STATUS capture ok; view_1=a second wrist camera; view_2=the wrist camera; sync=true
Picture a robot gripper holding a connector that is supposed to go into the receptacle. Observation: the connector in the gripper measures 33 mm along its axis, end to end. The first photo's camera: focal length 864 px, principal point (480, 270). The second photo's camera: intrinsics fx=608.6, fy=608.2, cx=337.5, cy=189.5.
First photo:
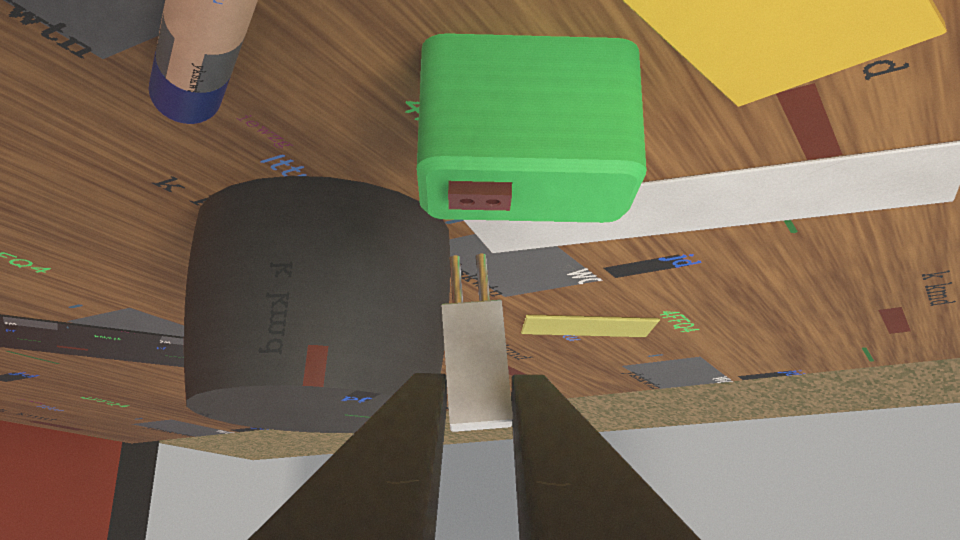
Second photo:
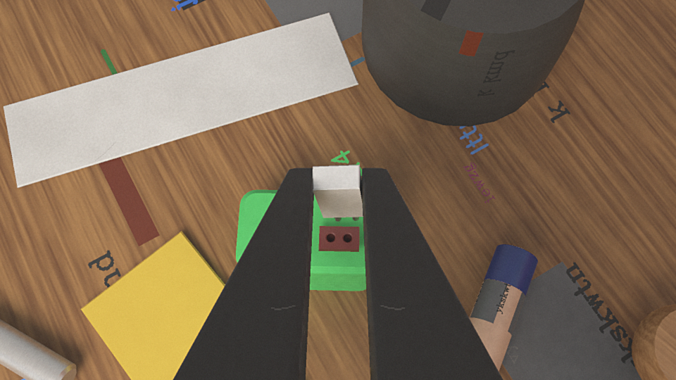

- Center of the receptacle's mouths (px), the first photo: (479, 202)
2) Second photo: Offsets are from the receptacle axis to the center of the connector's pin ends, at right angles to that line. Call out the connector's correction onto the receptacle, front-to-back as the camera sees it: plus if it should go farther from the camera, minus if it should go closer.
-3.1 mm
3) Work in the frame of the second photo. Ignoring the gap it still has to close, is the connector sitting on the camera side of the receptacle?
No
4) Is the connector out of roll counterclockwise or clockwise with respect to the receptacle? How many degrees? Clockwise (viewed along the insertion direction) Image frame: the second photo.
Counterclockwise, 1°
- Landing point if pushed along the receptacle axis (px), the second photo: (346, 227)
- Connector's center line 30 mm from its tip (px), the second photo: (337, 181)
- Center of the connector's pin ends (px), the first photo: (467, 256)
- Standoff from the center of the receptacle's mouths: 10.1 mm
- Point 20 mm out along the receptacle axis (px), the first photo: (478, 300)
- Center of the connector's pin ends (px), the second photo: (346, 217)
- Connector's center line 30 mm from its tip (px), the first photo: (480, 410)
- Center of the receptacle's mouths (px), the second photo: (339, 237)
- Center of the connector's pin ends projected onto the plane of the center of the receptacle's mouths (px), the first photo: (468, 208)
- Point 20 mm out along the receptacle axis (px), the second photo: (339, 217)
